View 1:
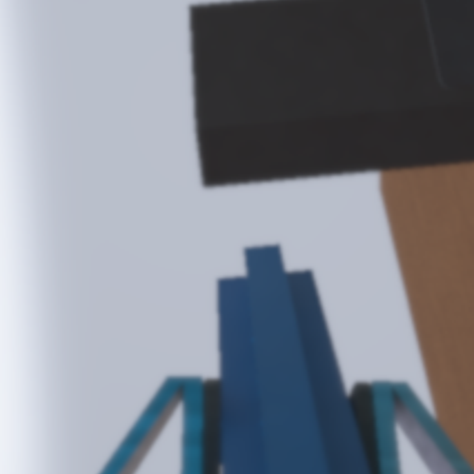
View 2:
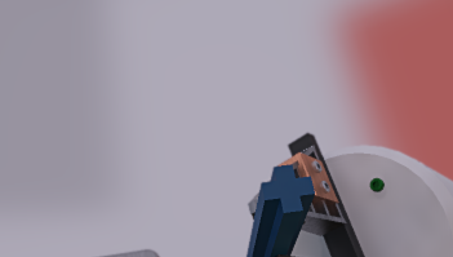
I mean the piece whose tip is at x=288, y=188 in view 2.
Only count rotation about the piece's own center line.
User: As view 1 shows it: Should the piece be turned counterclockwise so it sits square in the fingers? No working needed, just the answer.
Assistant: No
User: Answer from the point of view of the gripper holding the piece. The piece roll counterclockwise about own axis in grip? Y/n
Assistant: Yes
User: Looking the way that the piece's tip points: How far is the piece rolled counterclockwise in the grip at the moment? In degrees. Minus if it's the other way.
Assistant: 7
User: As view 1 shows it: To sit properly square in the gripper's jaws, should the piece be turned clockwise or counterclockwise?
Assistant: Clockwise
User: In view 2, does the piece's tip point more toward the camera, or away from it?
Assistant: Toward
